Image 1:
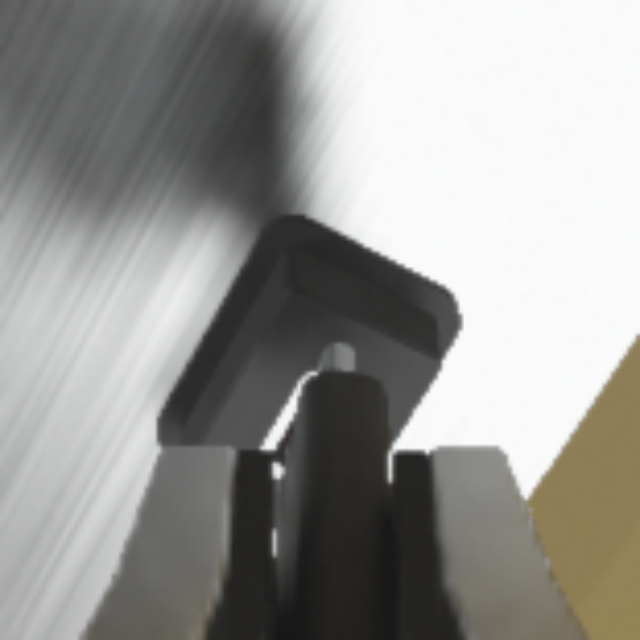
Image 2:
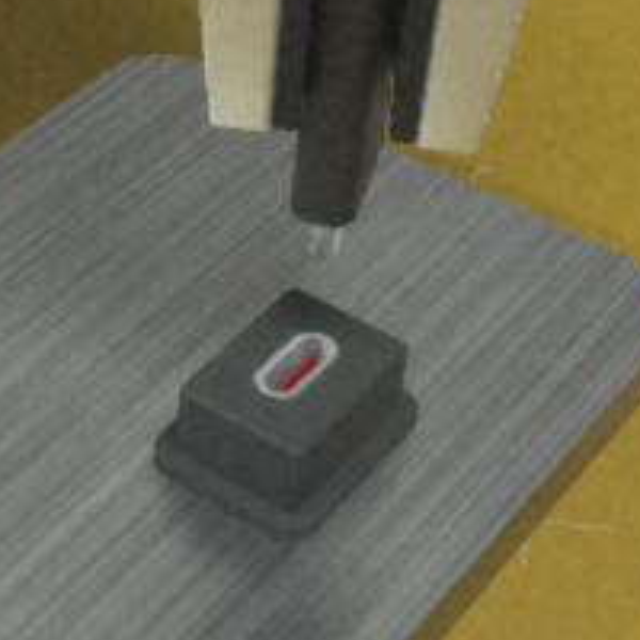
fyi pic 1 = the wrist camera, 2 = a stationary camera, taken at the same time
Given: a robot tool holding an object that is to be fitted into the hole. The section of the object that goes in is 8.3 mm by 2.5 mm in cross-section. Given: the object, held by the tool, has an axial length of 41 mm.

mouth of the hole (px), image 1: [309, 424]
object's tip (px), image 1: [331, 388]
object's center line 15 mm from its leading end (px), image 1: [331, 515]
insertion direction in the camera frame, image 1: [-0.02, -0.53, 0.85]
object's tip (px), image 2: [330, 229]
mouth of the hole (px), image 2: [296, 364]
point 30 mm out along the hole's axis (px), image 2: [333, 106]
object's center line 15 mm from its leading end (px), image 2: [344, 115]
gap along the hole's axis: 10.2 mm
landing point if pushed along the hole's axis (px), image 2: [318, 311]
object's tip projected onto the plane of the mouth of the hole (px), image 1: [327, 328]

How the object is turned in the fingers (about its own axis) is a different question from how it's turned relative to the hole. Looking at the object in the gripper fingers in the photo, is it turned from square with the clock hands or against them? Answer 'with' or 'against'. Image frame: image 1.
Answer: with

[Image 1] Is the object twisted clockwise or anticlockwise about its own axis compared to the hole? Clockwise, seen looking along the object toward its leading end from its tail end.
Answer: anticlockwise

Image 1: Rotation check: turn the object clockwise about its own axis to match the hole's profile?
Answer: yes

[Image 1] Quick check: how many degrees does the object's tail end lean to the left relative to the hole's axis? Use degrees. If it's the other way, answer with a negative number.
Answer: 2

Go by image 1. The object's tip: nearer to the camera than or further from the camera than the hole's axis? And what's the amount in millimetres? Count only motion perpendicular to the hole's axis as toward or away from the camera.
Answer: 8.2 mm nearer

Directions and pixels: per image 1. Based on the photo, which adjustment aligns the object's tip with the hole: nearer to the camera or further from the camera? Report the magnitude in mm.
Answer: 8.2 mm further

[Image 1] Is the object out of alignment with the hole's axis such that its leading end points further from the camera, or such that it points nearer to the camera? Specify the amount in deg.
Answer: 9° nearer

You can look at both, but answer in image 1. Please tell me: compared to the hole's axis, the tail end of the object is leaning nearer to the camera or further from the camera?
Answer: further
